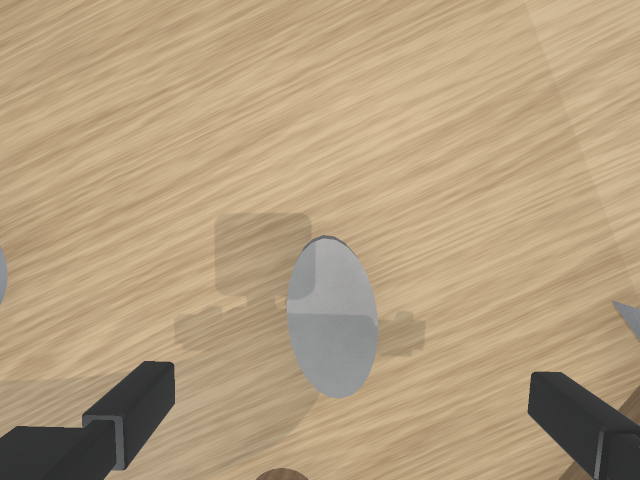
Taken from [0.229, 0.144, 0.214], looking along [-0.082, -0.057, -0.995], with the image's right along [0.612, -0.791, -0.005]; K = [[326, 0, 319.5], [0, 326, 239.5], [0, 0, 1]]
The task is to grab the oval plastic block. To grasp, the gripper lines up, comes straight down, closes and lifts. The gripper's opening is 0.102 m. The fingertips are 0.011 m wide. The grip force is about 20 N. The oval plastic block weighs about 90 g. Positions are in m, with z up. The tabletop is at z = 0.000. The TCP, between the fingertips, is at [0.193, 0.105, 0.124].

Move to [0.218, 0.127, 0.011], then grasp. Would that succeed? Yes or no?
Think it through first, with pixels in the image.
Open fingertips: [251, 234] and [414, 238]
Their height above the table: 0.011 m
Way in: clear.
The fingers overlap it by 0.013 m from their tips.
They only catch its edge, so the first finger pushes it aside.
Answer: No

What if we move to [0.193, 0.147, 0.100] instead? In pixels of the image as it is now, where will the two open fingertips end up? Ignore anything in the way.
[110, 277] and [395, 285]

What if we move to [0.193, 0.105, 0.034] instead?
[246, 297] and [427, 302]

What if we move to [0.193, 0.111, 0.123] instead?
[163, 369] and [510, 379]

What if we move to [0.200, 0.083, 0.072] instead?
[276, 337] and [502, 343]
